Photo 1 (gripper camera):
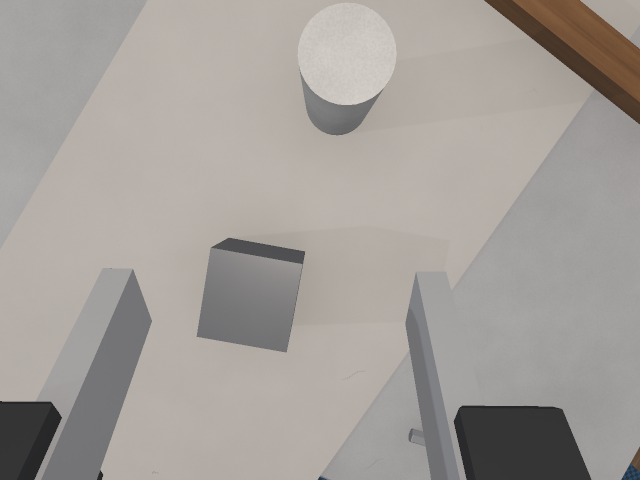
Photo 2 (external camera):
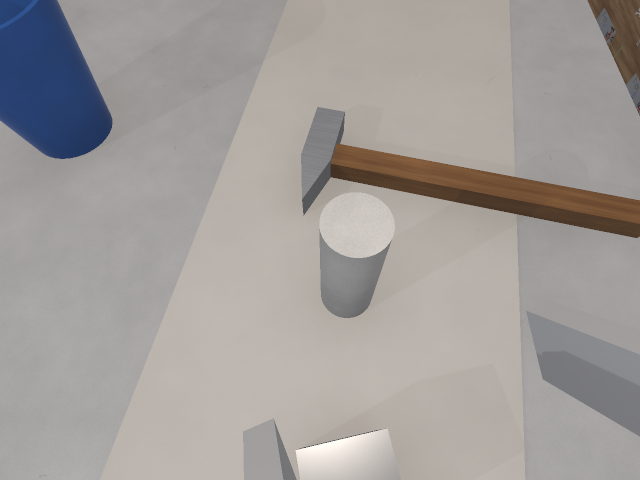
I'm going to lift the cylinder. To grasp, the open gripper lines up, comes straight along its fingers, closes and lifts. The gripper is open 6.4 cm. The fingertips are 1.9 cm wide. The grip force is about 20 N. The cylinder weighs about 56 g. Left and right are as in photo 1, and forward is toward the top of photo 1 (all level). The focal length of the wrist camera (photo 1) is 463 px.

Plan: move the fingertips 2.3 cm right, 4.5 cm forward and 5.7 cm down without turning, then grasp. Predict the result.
A finger catches its edge, and pushes it aside.

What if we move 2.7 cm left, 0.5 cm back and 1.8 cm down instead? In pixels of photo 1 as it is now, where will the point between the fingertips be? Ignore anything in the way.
(186, 295)

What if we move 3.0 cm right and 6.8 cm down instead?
(371, 253)

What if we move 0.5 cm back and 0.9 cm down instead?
(281, 304)

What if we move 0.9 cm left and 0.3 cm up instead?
(240, 295)

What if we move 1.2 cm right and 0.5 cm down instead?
(325, 288)

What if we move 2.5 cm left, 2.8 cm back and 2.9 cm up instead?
(127, 475)

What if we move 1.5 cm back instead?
(279, 352)

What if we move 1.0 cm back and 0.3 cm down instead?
(278, 331)
